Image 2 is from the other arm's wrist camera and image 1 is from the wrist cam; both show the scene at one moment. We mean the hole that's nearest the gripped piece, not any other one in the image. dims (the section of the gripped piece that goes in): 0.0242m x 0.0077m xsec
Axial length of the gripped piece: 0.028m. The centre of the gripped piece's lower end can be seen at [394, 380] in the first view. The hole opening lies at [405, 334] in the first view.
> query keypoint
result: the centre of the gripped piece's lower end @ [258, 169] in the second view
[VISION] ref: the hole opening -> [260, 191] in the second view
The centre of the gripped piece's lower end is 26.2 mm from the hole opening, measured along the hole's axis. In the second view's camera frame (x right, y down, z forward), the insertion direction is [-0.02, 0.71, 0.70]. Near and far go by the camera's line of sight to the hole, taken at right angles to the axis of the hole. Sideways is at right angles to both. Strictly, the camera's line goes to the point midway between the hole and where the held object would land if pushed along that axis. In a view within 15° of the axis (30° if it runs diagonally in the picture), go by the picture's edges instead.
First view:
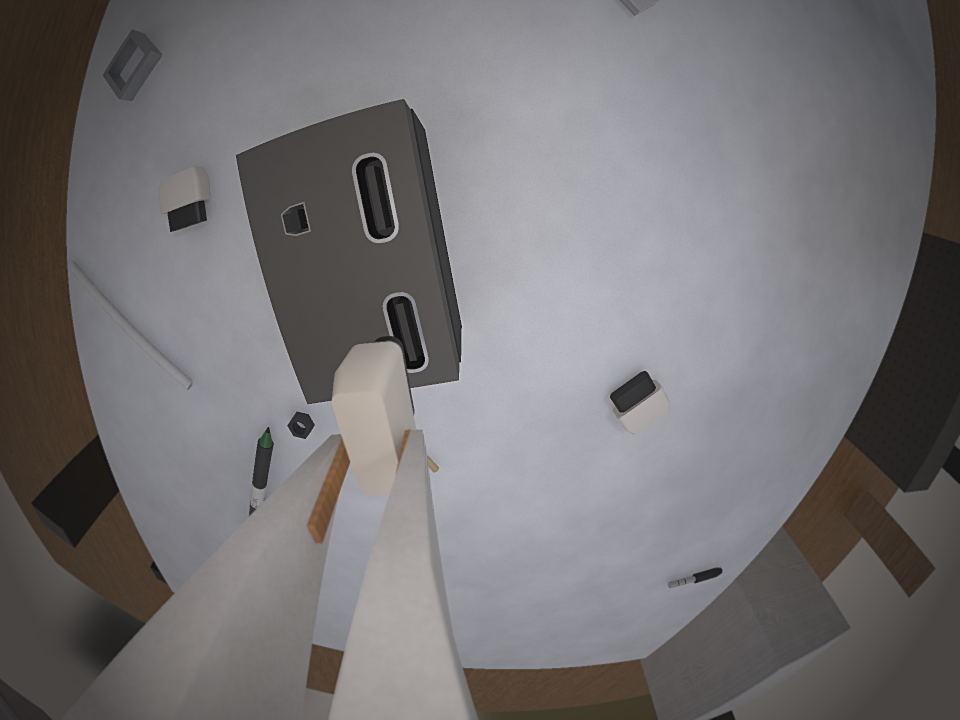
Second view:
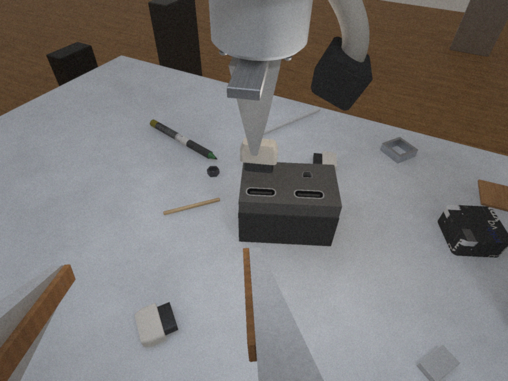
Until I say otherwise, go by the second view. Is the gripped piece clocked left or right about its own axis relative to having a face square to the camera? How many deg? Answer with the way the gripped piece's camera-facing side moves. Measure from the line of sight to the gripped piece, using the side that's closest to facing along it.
7° left

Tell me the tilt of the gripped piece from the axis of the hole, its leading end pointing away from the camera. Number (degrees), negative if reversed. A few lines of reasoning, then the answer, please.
If it were straight, the gripped piece would be seen about 49° from end-on
It's seen about 50° from end-on
Its rear end leans 50 - 49 = 1° away from the camera, so its leading end points towards the camera
Answer: -1

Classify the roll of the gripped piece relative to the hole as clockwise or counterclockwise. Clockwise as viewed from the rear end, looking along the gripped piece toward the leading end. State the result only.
clockwise

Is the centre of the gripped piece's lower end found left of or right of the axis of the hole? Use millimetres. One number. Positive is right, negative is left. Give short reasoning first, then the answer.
Leading end at [258, 169], hole at [260, 191]
Gap along the axis ≈ 26.2 mm
Pushed straight in, it lands at [257, 191]
Its miss has a component of 3.1 px left
Scale that way ≈ 1.12 px/mm
Offset = 3.1 / 1.12 = 2.8 mm
Answer: -2.8
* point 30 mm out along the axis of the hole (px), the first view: [388, 377]
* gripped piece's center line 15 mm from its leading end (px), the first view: [382, 412]
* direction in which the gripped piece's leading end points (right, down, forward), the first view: [-0.03, -0.42, 0.91]
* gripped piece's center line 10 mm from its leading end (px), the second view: [258, 160]
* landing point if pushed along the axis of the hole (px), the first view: [408, 342]
